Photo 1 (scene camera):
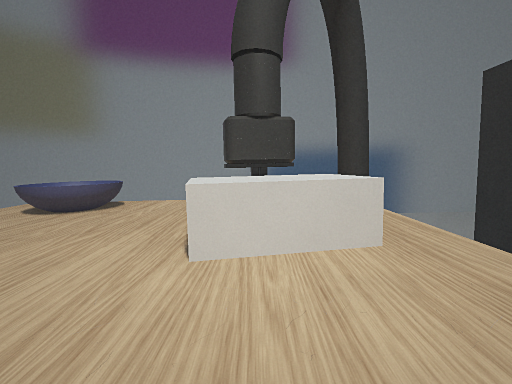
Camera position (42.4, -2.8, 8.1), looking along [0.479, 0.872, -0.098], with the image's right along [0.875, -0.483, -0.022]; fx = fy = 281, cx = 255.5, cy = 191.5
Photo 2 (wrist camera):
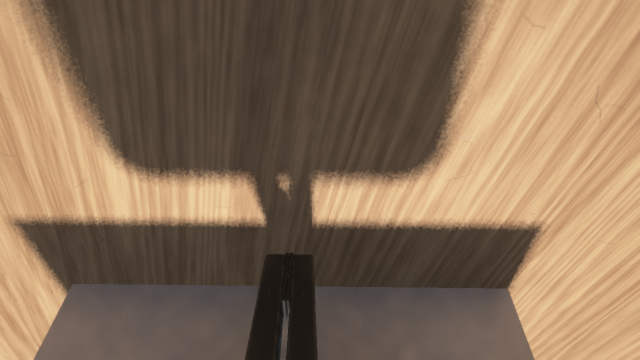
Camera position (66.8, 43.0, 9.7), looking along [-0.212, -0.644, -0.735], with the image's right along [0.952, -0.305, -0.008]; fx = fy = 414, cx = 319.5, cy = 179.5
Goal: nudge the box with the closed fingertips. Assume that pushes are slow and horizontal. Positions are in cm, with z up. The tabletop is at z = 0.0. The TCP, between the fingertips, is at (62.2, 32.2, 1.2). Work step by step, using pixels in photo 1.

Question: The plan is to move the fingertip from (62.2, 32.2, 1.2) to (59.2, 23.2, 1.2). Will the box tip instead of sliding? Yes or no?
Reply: Center of mass: (274, 207)
Path: (259, 212) to (276, 226)
The push is 1.2 cm up, and the edge of the base is 6.1 cm past the center of mass.
Tipping takes table friction over about 5.1, and most tables have less.
Answer: No
